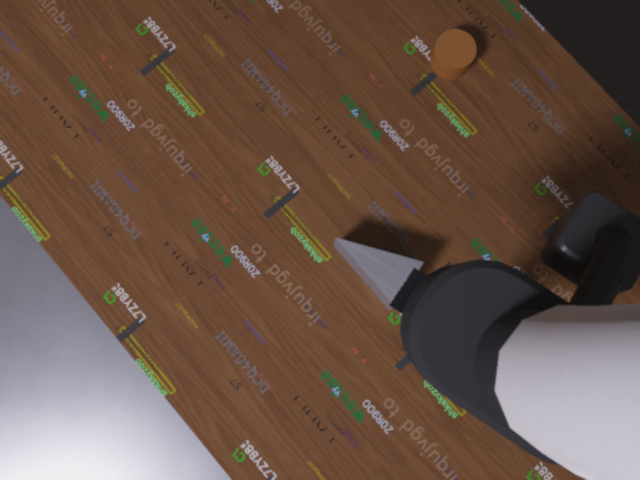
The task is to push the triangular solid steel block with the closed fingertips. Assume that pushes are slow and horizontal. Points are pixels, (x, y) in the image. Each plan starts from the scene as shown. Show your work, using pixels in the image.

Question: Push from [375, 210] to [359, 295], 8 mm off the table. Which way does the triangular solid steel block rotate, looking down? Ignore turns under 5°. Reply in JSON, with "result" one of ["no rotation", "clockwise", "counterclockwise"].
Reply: Center of mass: [381, 271]
Looking along the push, its line passes 12 mm right of the center of mass.
Pushing on the right turns it counterclockwise.
Answer: {"result": "counterclockwise"}

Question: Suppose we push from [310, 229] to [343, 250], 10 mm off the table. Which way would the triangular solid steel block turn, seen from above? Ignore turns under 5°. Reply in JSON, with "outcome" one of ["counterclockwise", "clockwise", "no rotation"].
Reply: Center of mass: [381, 271]
The line of the push goes through the center of mass.
That leaves almost no lever to turn it.
Answer: {"outcome": "no rotation"}

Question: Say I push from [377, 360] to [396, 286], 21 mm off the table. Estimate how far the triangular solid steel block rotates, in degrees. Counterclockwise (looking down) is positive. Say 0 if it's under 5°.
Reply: Center of mass: [381, 271]
Looking along the push, its line passes 13 mm right of the center of mass.
Pushing on the right turns it counterclockwise.
Answer: 35
